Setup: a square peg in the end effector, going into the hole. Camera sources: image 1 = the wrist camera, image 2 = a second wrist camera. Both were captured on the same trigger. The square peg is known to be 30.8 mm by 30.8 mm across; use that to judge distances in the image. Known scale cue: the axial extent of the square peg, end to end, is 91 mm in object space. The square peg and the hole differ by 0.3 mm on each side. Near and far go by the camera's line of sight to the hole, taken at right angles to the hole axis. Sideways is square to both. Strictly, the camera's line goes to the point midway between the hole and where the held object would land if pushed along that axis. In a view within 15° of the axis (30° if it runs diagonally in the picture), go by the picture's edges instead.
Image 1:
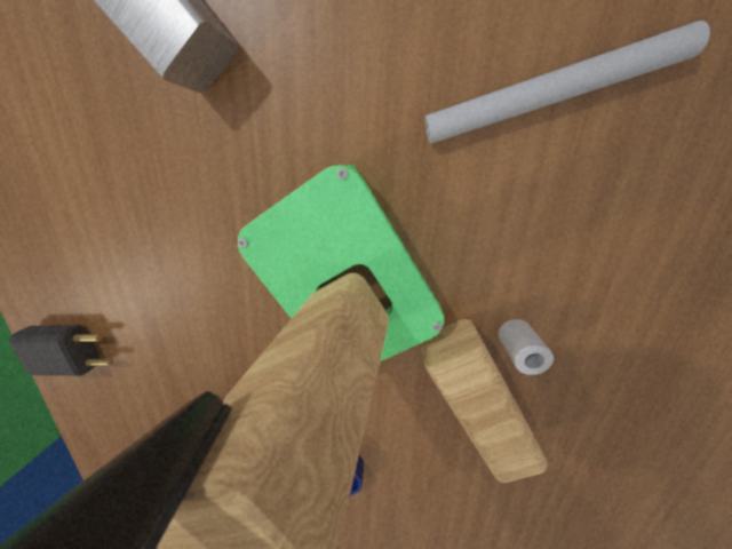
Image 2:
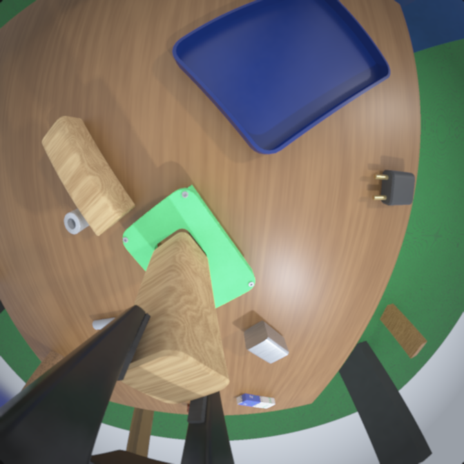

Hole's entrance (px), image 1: (354, 300)
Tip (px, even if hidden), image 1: (349, 309)
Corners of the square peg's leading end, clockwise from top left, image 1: (308, 297), (357, 271), (390, 322), (341, 343)
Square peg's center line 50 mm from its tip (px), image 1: (309, 387)
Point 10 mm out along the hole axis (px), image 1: (351, 310)
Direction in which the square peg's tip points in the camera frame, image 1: [0.20, -0.37, 0.91]
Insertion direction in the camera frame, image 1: [0.09, -0.37, 0.93]
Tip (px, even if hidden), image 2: (180, 257)
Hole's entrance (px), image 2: (180, 253)
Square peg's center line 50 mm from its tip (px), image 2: (175, 306)
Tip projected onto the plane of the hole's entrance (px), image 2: (182, 252)
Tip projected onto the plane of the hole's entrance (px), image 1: (351, 301)

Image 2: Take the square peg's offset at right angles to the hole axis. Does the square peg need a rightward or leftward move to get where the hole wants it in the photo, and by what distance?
Leftward, 1 mm

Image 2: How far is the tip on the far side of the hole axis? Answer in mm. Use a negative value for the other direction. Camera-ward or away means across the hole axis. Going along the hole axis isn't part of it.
-1

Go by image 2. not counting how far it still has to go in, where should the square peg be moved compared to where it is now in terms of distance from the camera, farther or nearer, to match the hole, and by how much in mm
farther, 1 mm

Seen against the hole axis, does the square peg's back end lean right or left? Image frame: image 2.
Right

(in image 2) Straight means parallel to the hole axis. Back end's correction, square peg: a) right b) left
b

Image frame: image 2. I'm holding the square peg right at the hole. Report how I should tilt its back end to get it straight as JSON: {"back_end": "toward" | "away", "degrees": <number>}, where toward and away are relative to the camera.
{"back_end": "away", "degrees": 3}

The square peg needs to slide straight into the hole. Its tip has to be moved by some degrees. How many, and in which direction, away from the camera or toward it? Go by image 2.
3 degrees, toward the camera.
